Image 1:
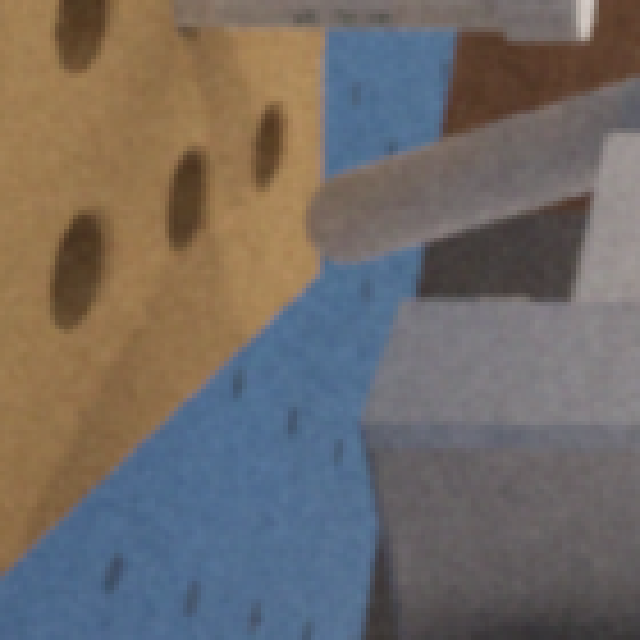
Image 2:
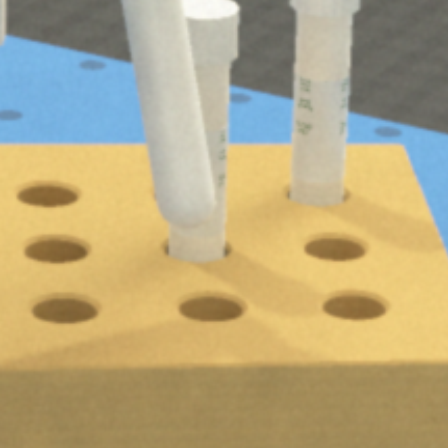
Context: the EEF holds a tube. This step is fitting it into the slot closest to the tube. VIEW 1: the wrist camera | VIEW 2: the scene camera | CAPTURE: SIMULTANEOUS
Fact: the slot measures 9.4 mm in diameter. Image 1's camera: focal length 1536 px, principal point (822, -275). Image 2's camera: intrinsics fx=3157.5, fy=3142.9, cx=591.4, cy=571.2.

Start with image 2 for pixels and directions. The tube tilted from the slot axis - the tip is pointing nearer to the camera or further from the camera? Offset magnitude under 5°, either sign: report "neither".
Nearer
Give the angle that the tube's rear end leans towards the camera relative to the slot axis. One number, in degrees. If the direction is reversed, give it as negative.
-18
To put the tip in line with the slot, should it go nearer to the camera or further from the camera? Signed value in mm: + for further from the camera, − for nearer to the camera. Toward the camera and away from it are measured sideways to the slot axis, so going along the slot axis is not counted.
2
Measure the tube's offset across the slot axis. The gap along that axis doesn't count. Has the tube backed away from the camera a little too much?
No
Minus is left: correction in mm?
3 mm
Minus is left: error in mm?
-3 mm
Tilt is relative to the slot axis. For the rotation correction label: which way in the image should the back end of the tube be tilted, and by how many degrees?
Right, 11°
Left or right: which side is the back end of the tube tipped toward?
Left
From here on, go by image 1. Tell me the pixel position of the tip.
(312, 229)
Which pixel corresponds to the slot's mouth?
(191, 202)
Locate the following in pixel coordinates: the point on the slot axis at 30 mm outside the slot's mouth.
(501, 203)
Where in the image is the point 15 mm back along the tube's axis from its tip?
(455, 183)
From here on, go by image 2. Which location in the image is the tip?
(190, 228)
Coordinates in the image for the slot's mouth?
(210, 306)
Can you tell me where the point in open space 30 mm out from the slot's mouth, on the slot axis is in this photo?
(216, 111)
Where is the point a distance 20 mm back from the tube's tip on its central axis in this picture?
(167, 87)
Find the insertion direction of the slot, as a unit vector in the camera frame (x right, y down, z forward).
[-0.08, 0.87, 0.49]
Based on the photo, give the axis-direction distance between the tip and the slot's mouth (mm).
13
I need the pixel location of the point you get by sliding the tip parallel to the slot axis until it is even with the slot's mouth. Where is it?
(188, 310)
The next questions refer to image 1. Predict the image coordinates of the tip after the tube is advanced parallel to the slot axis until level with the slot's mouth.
(175, 228)
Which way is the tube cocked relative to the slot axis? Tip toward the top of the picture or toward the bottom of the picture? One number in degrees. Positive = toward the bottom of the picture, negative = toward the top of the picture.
16
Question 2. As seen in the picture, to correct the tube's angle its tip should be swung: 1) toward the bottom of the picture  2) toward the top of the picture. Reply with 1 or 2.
2
